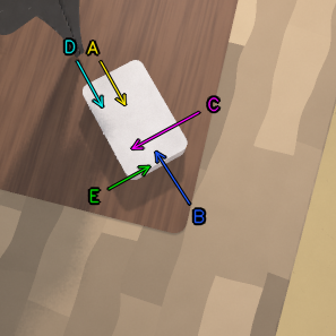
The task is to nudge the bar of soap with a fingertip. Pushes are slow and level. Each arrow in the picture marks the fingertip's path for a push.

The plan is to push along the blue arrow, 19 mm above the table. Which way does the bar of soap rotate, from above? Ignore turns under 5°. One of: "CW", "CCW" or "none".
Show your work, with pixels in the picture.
The push goes from [189, 203] to [156, 152].
In the picture, it goes mostly up.
The center of mass is at [134, 120].
The push's line passes through the center of mass.
Pushing up, through the center of mass, slides it with almost no turn.
Answer: none
